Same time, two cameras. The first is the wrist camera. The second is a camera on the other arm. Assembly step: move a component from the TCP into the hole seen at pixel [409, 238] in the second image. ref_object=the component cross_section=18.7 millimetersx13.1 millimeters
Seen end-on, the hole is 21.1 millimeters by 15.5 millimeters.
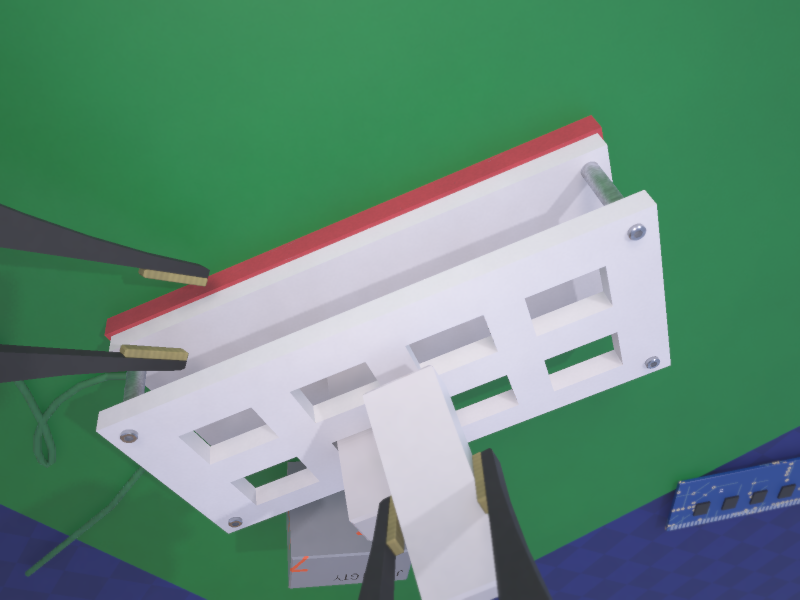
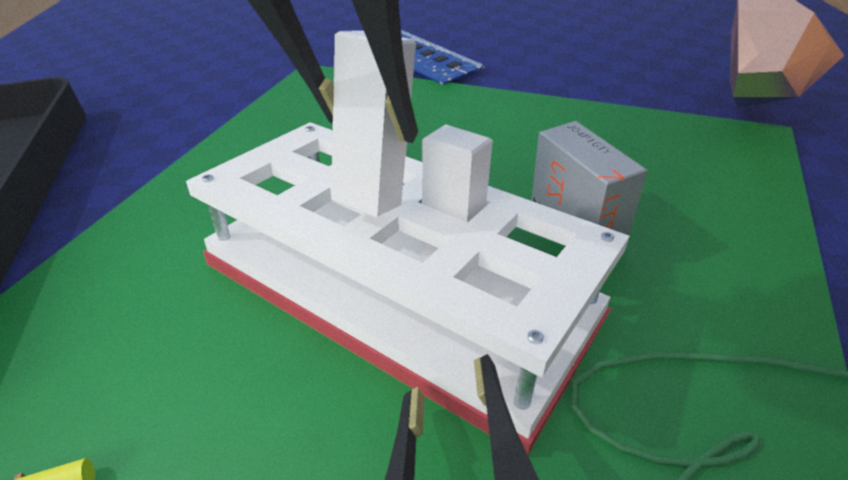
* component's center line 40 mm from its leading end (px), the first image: x=456, y=543
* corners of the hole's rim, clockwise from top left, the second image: x=368, y=238, x=398, y=216, x=450, y=238, x=422, y=263
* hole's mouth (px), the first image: x=339, y=393
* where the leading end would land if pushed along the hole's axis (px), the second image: x=367, y=220
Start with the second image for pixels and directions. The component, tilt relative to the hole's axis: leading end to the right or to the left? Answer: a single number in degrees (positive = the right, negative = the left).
-6
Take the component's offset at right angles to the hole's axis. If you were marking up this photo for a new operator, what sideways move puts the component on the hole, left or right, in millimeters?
Right, 13.6 mm
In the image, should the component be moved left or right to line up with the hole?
Right
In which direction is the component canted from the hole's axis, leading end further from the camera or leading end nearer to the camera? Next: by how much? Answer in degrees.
nearer, 10 deg
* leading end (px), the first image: x=404, y=387
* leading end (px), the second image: x=366, y=204
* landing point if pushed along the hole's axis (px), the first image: x=399, y=368
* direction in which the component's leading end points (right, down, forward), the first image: [-0.29, -0.77, 0.56]
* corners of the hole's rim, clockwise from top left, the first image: x=289, y=392, x=365, y=361, x=386, y=395, x=315, y=423
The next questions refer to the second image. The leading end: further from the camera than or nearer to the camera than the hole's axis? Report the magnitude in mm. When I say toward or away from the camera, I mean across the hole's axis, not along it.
further, 10.6 mm
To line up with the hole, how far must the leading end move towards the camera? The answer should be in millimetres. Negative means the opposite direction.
+10.6
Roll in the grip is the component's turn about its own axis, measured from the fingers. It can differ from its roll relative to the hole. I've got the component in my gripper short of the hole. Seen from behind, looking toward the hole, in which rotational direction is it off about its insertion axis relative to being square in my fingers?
Clockwise
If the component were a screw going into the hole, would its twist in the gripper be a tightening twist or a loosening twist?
It would be a tightening twist of 7 degrees.
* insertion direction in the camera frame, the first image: [-0.20, -0.67, 0.71]
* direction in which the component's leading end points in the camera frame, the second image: [-0.10, 0.89, 0.45]
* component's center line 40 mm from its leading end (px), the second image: x=373, y=79
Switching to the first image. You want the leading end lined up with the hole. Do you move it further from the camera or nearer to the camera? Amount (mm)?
further, 4.7 mm
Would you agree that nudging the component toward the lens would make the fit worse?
Yes
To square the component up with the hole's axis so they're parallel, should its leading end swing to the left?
no
